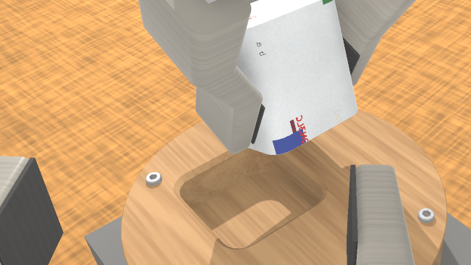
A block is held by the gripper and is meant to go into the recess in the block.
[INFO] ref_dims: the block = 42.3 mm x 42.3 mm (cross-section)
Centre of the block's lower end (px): (288, 123)
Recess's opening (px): (250, 188)
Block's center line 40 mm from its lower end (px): (260, 21)
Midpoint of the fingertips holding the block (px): (280, 94)
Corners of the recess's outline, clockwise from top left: (171, 184), (263, 135), (330, 191), (234, 252)
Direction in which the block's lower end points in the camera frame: [0.21, 0.87, 0.44]
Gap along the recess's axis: 20 mm
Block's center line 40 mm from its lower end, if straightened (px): (279, 32)
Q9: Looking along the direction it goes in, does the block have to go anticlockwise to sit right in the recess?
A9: No
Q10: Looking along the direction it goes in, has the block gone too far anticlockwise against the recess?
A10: Yes
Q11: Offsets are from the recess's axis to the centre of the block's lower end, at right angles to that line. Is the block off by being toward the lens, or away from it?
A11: Away from the lens, 13 mm.
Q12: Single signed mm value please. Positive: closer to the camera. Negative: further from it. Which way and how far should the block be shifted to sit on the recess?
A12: 13
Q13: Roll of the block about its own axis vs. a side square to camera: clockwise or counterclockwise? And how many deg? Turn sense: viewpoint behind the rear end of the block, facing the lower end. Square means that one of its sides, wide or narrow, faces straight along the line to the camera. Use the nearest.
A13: Counterclockwise, 32 degrees
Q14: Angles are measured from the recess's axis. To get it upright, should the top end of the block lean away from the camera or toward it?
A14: toward
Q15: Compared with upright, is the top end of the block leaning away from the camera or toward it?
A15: away
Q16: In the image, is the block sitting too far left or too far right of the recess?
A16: Right
